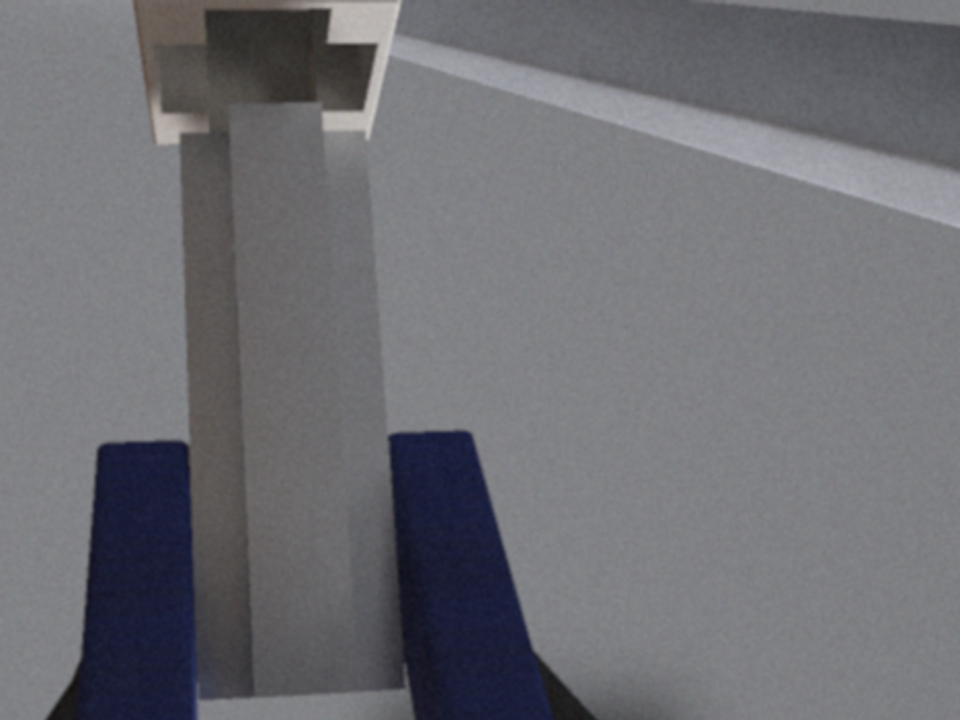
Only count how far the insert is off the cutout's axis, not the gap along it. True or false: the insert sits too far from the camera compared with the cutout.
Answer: True
